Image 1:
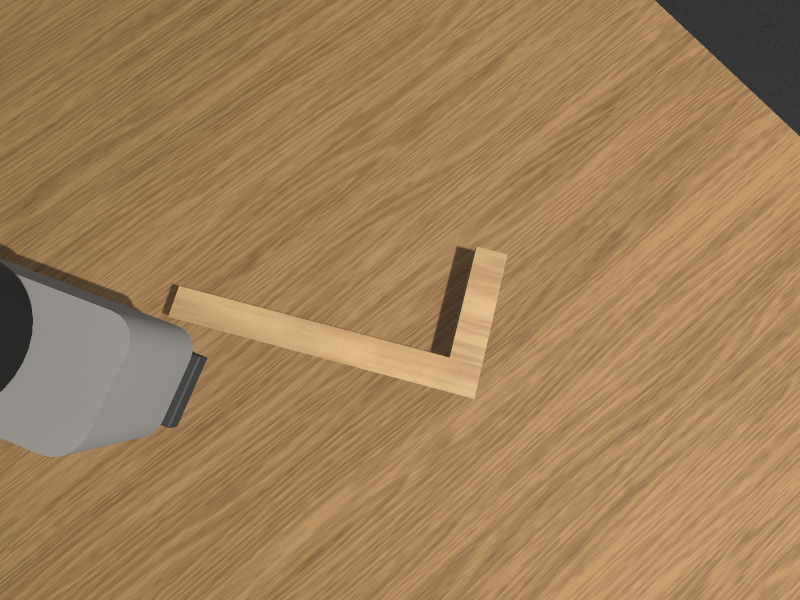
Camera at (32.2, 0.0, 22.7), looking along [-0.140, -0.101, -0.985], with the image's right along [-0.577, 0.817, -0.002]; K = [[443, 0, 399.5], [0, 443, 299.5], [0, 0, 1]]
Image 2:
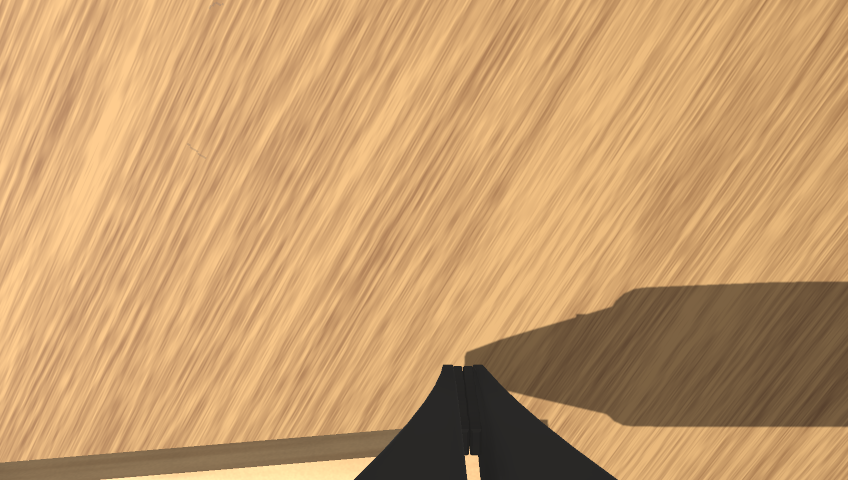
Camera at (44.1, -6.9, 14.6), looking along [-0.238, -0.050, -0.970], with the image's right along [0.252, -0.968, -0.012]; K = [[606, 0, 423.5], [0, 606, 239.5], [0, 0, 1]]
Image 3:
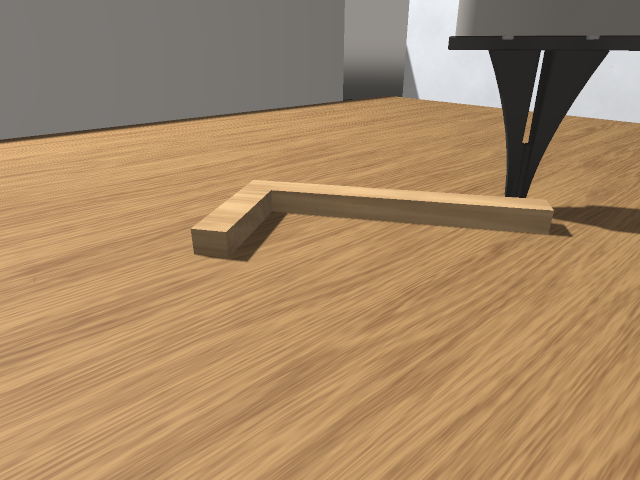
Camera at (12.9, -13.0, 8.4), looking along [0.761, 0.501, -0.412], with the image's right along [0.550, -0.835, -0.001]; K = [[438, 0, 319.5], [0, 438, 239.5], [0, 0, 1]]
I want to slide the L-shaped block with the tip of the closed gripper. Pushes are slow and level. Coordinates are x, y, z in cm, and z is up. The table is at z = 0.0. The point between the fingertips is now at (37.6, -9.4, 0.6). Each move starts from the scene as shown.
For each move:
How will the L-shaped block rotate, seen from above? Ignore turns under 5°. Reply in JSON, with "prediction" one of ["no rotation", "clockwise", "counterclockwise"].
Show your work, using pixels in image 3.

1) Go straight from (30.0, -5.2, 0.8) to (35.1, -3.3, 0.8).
Center of mass: (349, 208)
Path: (382, 223) to (391, 187)
Looking along the push, its line passes 1.9 cm right of the center of mass.
Pushing on the right turns it counterclockwise.
Answer: {"prediction": "counterclockwise"}

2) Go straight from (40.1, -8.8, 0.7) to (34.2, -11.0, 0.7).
Center of mass: (349, 208)
Path: (512, 183) to (534, 222)
Looking along the push, its line passes 8.8 cm left of the center of mass.
Pushing on the left turns it clockwise.
Answer: {"prediction": "clockwise"}
